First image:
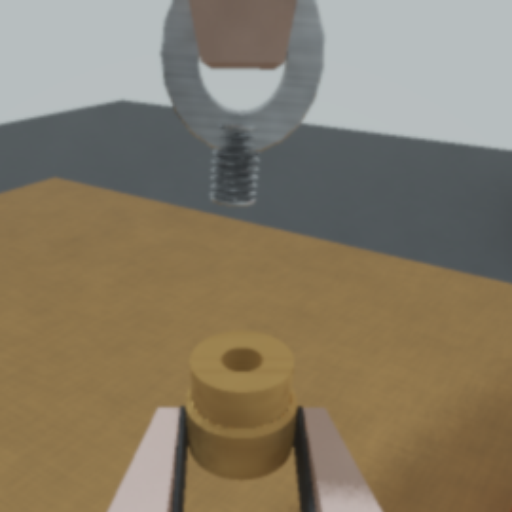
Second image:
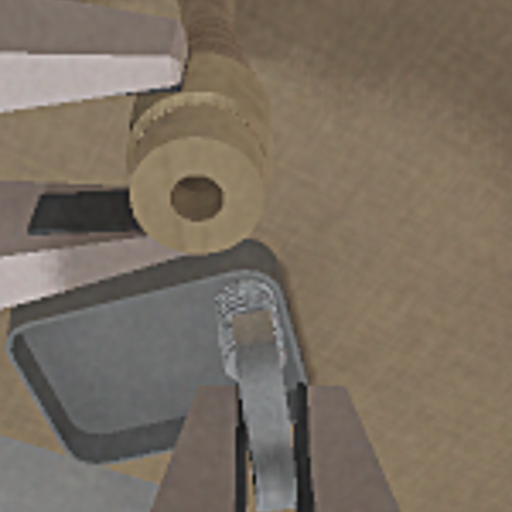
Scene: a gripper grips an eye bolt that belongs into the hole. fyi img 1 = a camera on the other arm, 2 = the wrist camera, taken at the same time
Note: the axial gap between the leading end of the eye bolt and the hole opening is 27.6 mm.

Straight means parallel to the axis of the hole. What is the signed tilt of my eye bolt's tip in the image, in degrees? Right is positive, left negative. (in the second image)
-7°
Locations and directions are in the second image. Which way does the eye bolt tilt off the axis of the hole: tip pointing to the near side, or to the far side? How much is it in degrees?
3 degrees to the near side
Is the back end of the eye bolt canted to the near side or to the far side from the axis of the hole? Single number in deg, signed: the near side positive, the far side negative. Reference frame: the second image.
-3
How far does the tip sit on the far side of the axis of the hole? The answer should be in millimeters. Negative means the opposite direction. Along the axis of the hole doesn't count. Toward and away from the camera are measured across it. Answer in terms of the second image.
-3.0
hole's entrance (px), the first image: (241, 359)
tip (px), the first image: (232, 200)
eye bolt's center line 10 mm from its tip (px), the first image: (237, 133)
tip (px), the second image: (244, 300)
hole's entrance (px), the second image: (197, 198)
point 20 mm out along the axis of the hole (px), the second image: (191, 280)
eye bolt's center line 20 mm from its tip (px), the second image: (263, 414)
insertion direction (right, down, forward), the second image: [0.03, -0.76, 0.64]
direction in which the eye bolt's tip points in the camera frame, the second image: [-0.09, -0.80, 0.60]
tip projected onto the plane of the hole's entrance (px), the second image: (246, 183)
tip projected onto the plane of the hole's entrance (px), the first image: (232, 337)
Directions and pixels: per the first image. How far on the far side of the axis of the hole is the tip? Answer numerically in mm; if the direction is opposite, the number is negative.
7.7
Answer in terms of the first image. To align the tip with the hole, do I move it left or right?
right
